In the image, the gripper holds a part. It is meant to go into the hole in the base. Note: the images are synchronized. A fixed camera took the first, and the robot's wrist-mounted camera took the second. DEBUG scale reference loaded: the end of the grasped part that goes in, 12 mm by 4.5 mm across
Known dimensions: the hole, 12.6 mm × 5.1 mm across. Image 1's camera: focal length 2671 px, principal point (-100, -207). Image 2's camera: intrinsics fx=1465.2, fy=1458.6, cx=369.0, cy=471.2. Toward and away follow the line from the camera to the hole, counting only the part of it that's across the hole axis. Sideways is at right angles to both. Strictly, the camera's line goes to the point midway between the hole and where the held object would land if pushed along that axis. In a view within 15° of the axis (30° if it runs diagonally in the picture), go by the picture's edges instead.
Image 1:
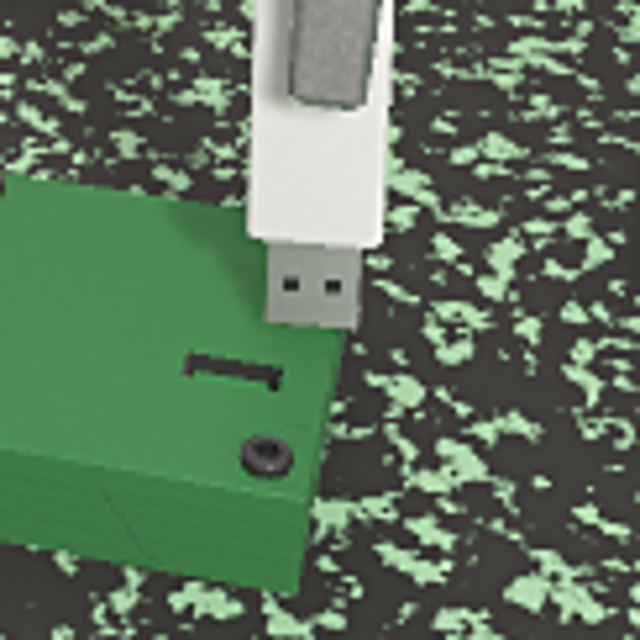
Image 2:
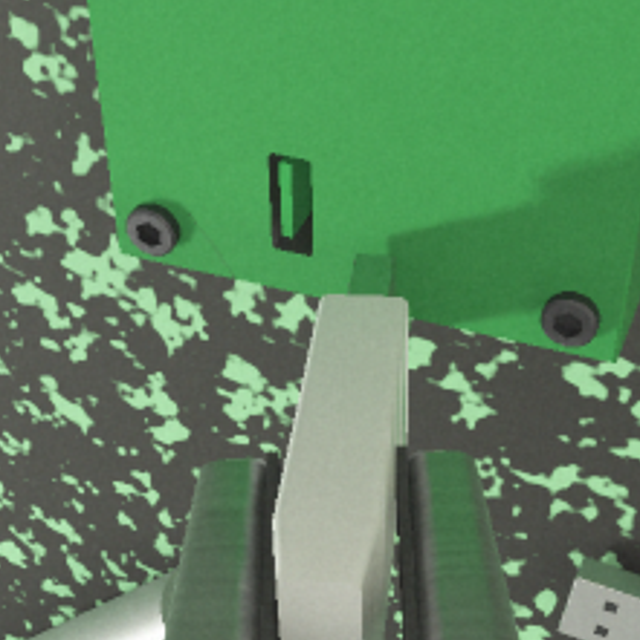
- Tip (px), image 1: (311, 321)
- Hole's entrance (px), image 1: (232, 371)
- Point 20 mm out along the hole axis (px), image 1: (242, 239)
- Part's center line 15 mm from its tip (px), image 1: (316, 210)
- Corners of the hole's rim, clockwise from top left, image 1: (187, 351), (283, 367), (278, 391), (180, 374)
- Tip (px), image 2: (375, 299)
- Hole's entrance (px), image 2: (291, 205)
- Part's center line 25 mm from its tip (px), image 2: (353, 437)
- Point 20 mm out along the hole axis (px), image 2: (218, 308)
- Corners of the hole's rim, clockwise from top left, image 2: (267, 152), (311, 160), (313, 257), (271, 248)
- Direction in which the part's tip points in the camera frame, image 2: [0.09, -0.64, 0.77]
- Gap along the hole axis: 2 mm
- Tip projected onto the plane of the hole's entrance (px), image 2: (381, 289)
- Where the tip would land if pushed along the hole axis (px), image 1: (310, 334)
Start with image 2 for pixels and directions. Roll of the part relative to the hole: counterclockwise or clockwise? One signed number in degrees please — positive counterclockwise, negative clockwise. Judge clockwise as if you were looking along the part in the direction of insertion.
2
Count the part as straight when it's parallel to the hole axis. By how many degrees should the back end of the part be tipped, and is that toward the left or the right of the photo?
11°, toward the left.
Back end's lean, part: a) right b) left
a
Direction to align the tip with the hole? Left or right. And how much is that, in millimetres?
14 mm left
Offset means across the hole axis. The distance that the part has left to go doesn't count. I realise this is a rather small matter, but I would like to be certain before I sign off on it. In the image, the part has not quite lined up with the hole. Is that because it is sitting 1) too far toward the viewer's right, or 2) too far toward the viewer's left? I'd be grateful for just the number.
1
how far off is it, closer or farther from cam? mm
farther, 3 mm
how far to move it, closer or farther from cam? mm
closer, 3 mm
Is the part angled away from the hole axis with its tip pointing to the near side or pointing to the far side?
Far side
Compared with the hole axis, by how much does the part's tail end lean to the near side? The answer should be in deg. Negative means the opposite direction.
10
